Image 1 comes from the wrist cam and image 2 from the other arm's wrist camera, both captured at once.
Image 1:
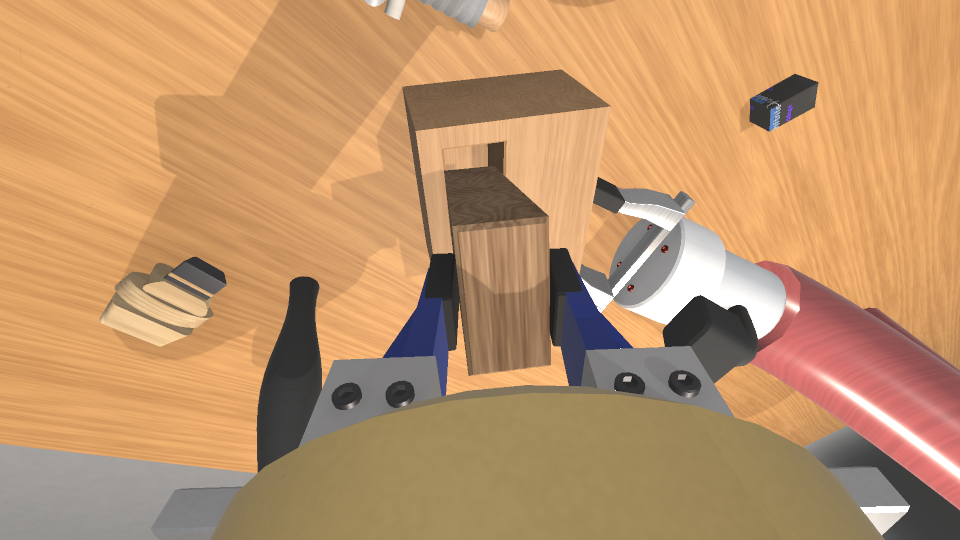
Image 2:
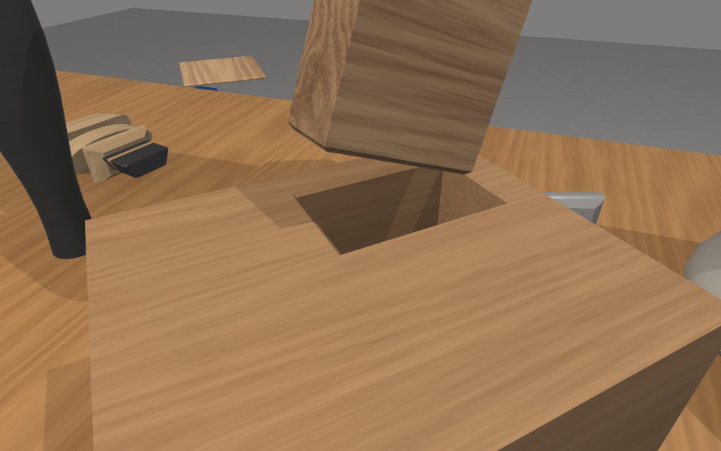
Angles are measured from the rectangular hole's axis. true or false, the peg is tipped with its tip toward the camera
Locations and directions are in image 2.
true
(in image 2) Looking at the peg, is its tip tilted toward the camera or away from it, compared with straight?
toward
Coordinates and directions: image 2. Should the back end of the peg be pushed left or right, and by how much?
Left, 14°
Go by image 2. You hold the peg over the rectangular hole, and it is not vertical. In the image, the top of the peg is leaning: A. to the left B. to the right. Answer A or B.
B
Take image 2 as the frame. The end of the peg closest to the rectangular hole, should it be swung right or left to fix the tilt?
It should be swung right.
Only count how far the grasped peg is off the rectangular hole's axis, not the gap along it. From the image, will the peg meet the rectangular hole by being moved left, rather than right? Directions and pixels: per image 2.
No
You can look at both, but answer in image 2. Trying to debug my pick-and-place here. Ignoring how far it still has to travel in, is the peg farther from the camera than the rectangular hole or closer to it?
Farther
